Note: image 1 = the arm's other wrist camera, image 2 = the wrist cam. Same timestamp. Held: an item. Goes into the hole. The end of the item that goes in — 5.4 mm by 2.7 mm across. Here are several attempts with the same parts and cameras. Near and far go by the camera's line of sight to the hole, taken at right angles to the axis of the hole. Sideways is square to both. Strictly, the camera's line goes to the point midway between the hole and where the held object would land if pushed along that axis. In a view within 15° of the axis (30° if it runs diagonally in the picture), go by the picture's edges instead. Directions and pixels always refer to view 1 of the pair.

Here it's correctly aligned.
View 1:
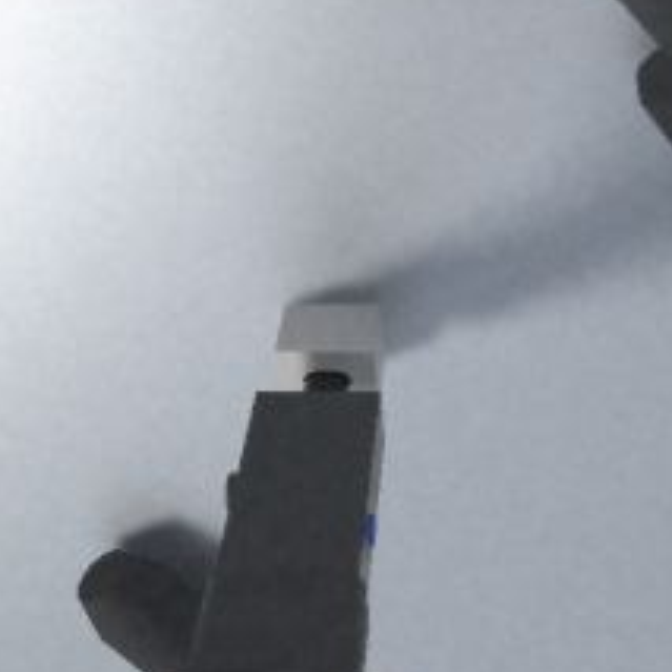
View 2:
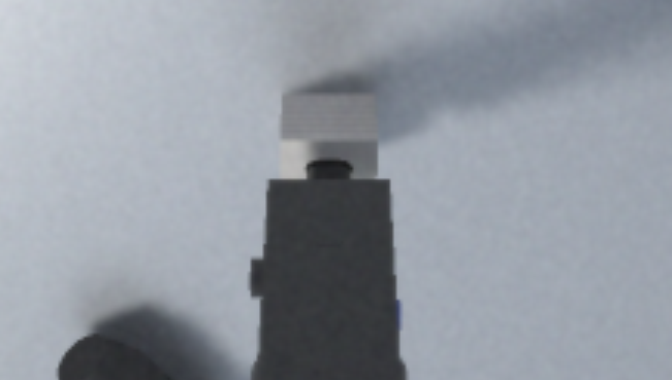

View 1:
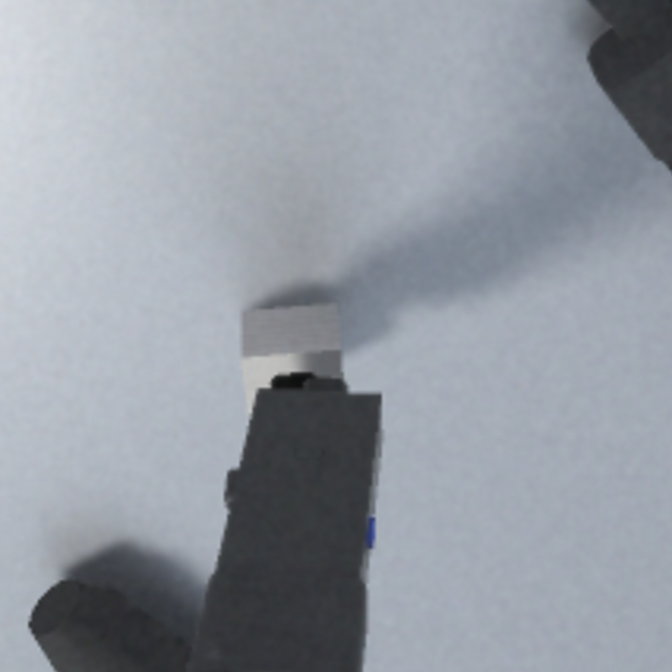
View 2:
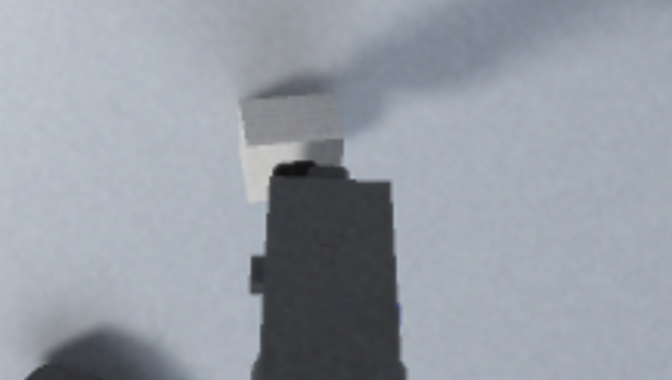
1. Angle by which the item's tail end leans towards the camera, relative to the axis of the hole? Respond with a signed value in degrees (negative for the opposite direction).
-1
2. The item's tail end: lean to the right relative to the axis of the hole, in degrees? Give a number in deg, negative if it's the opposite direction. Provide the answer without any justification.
-9
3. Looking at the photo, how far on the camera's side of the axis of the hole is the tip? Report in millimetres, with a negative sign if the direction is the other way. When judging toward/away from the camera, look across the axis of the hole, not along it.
+0.9

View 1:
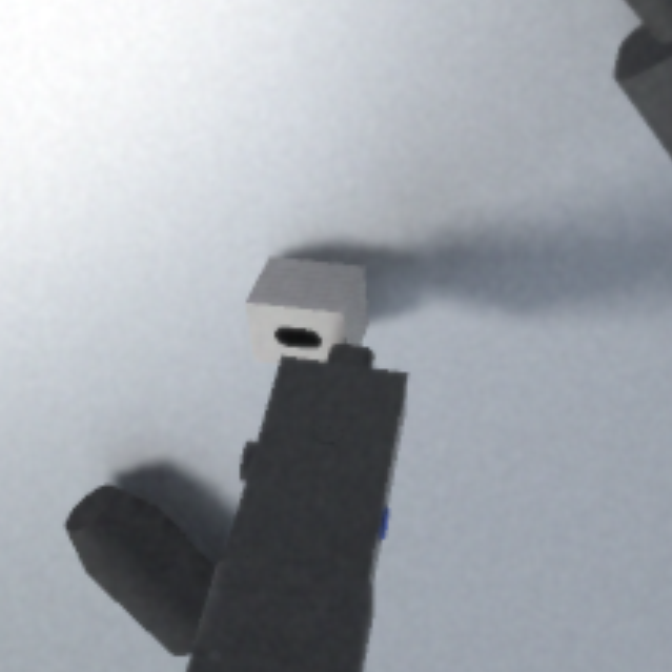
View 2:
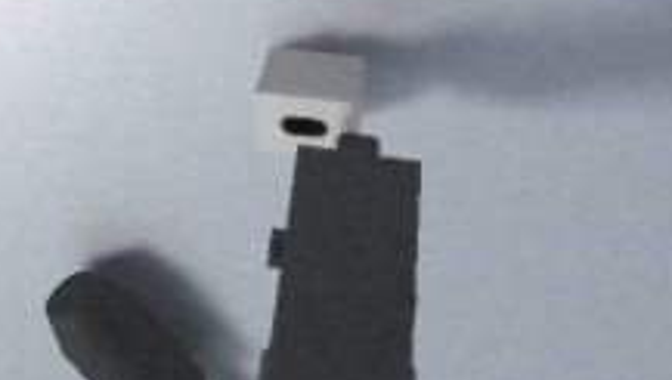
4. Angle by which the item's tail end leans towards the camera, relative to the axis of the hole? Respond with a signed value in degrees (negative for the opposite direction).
-5
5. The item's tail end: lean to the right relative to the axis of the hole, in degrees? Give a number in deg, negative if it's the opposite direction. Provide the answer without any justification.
+7
